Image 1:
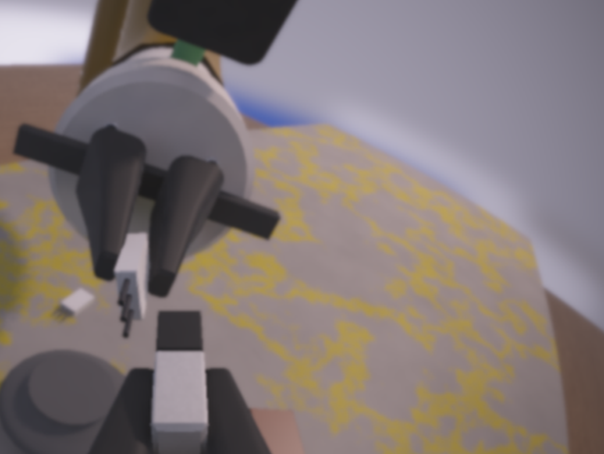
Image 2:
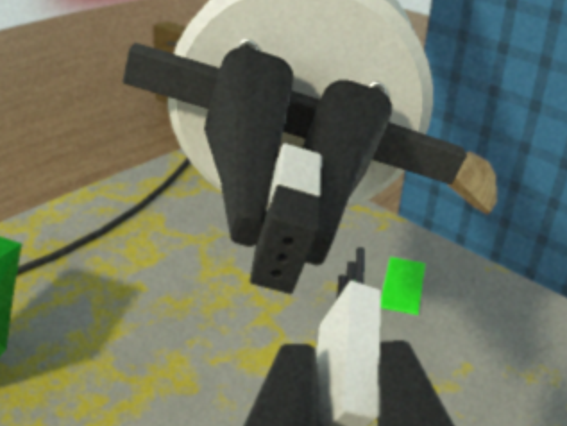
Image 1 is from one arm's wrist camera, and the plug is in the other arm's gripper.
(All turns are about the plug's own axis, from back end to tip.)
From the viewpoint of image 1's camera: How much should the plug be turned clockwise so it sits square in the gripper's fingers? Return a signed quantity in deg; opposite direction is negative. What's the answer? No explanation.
25
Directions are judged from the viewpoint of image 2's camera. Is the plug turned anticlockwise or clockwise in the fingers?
Clockwise
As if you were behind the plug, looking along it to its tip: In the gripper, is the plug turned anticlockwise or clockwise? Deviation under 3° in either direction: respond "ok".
Clockwise
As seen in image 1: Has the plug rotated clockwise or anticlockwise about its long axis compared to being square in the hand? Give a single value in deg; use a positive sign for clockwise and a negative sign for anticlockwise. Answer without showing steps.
-25
